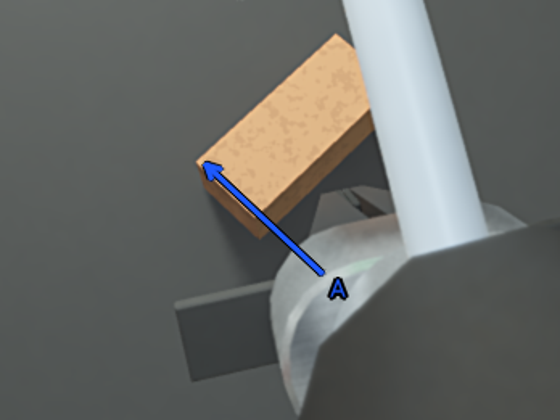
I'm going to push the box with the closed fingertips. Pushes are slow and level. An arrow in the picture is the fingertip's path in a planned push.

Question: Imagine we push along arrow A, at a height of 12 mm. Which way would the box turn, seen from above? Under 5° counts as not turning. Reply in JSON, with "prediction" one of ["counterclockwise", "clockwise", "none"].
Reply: {"prediction": "clockwise"}
